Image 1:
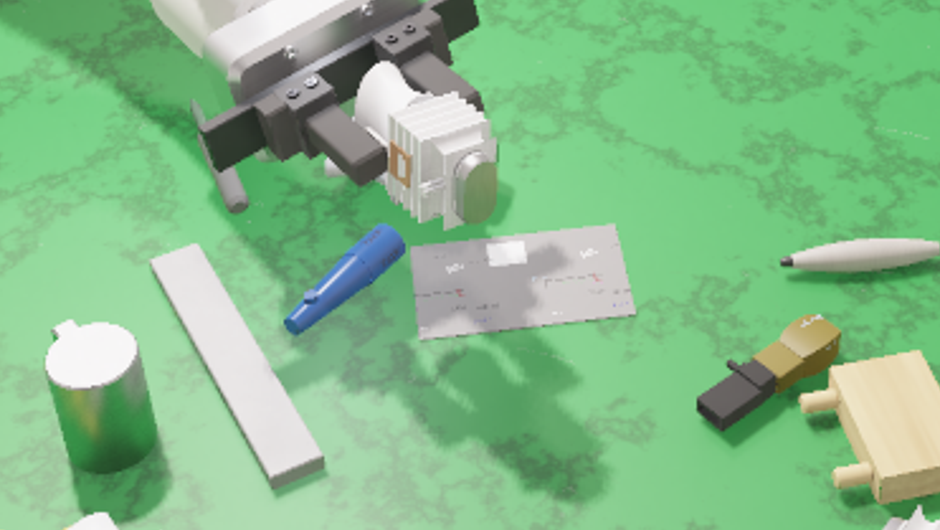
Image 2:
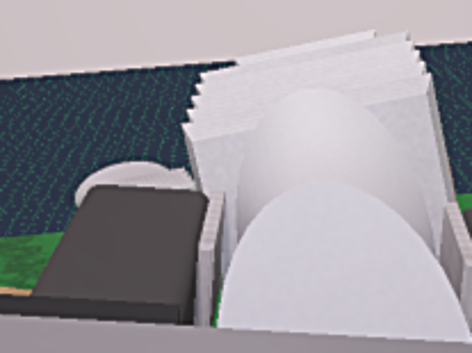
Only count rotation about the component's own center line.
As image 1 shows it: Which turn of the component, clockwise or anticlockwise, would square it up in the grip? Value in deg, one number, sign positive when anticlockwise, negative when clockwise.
+16
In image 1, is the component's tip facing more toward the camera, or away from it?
Toward
